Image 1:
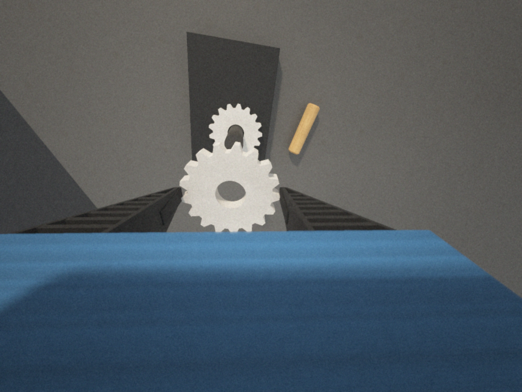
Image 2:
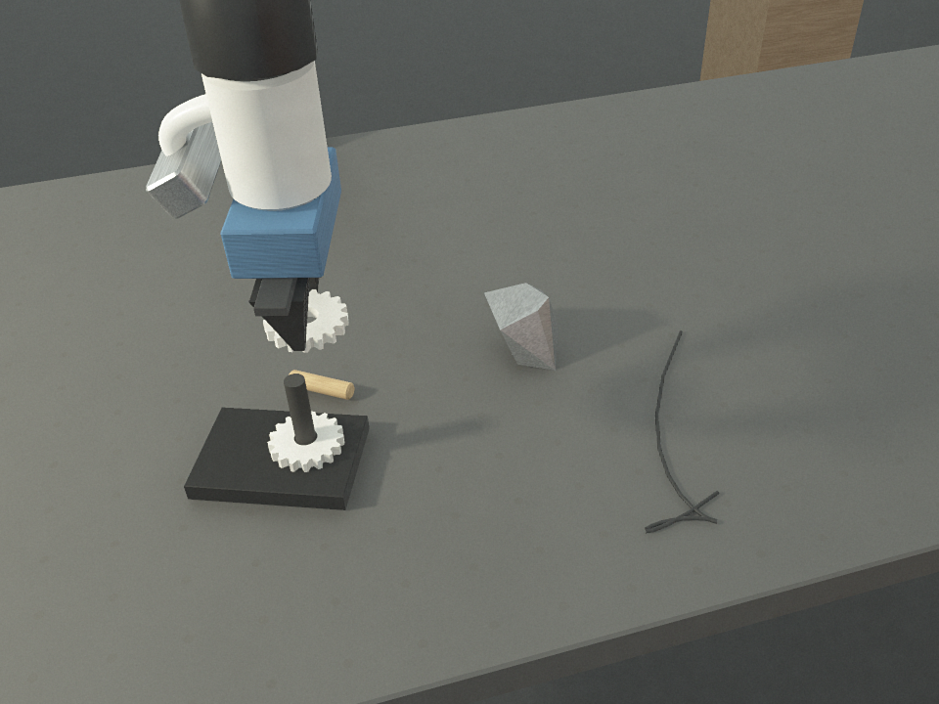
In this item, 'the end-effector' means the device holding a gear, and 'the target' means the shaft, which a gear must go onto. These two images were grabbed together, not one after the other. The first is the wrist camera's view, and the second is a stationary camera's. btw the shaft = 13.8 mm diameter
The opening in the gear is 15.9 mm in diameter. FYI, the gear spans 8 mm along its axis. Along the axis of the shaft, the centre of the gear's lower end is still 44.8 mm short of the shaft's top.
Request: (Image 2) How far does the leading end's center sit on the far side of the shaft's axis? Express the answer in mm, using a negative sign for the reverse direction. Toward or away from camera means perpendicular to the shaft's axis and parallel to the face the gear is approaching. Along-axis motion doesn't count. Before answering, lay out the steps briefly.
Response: Leading end at (307, 324), shaft at (294, 380)
Gap along the axis ≈ 44.8 mm
Pushed straight on, it lands at (317, 380)
Its miss has a component of 4.0 px toward the camera
Scale that way ≈ 0.99 px/mm
Offset = 4.0 / 0.99 = 4.0 mm
Answer: -4.0

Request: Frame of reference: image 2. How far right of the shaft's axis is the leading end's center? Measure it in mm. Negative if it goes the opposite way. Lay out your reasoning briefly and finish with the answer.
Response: Leading end at (307, 324), shaft at (294, 380)
Gap along the axis ≈ 44.8 mm
Pushed straight on, it lands at (317, 380)
Its miss has a component of 22.7 px right
Scale that way ≈ 1.57 px/mm
Offset = 22.7 / 1.57 = 14.5 mm
Answer: 14.5

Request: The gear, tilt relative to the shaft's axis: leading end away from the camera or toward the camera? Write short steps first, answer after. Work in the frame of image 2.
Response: Leading end at (307, 324)
10 mm back along its center line: (304, 312)
If it were straight, that would be at (304, 311)
The difference has a component of 0.5 px toward the camera
At about 0.96 px/mm, that's 0.5 / 0.96 = 0.5 mm
Its tail end leans asin(0.5 / 10) = 3° that way, so its leading end points away from the camera
Answer: away
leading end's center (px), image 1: (232, 188)
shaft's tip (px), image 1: (233, 144)
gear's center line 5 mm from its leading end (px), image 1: (231, 192)
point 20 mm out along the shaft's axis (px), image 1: (232, 150)
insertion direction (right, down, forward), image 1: [-0.08, -0.46, 0.88]
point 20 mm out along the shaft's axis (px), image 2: (289, 356)
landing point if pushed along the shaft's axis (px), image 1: (234, 164)
